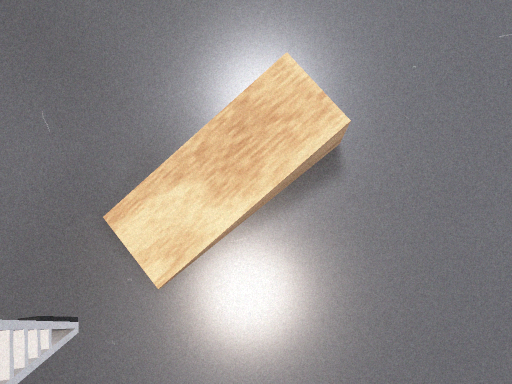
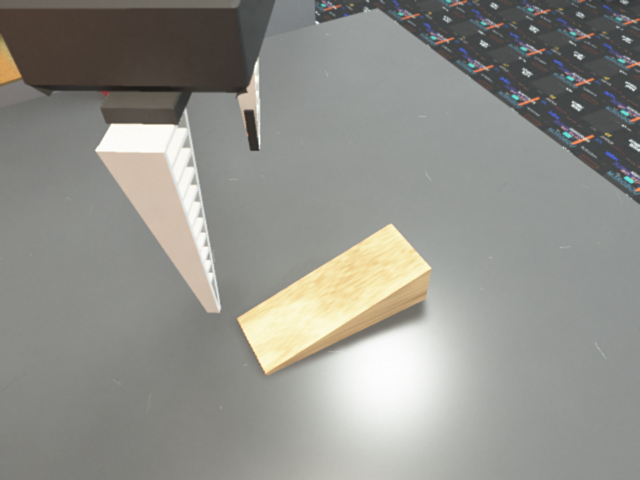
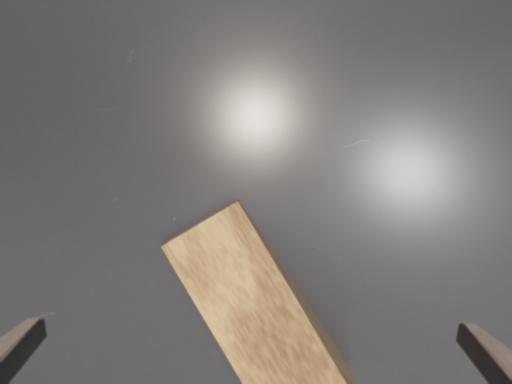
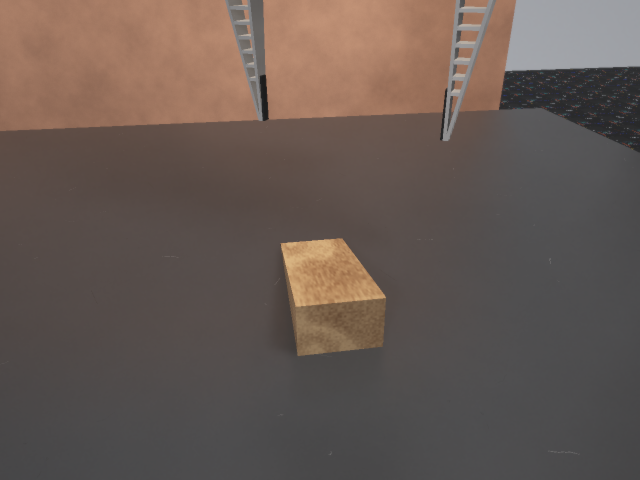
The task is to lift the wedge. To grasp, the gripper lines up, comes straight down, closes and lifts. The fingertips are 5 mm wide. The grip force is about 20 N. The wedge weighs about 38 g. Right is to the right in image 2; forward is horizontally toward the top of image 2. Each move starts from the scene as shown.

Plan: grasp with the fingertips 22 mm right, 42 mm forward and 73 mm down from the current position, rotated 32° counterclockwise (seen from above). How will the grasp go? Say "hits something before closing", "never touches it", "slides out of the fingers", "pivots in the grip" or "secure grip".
hits something before closing

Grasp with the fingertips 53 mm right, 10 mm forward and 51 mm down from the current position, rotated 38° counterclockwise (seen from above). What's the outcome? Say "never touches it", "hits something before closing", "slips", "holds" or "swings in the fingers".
never touches it

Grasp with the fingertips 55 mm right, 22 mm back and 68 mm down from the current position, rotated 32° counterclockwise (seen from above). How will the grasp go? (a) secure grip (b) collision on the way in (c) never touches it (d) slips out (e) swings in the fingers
a

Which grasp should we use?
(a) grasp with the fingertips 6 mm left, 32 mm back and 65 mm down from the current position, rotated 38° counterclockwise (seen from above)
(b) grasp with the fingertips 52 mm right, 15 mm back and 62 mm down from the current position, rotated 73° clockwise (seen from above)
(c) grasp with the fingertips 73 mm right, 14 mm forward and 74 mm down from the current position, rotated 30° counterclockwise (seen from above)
(c)

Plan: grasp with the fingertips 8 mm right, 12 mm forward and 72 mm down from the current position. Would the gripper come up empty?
Yes.

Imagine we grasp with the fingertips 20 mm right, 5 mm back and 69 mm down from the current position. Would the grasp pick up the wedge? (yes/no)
no

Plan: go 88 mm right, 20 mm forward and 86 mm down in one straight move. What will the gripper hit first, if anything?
The table

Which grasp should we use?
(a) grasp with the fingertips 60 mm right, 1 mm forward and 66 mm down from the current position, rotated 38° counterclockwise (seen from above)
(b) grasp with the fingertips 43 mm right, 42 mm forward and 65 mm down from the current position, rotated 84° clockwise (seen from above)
(a)

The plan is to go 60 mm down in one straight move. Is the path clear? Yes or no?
Yes

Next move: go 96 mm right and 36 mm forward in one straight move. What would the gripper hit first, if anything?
Nothing
